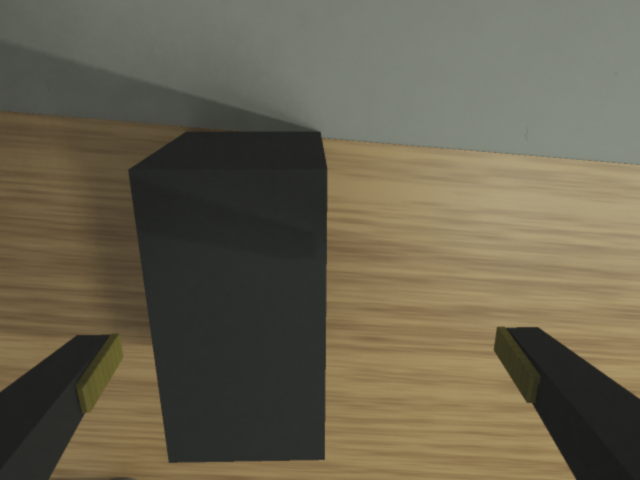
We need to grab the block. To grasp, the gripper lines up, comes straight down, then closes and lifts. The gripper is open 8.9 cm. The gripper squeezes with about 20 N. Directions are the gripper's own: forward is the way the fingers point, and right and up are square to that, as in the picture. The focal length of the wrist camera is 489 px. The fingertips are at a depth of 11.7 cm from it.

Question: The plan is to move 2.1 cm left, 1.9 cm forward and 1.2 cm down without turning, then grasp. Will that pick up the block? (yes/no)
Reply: no
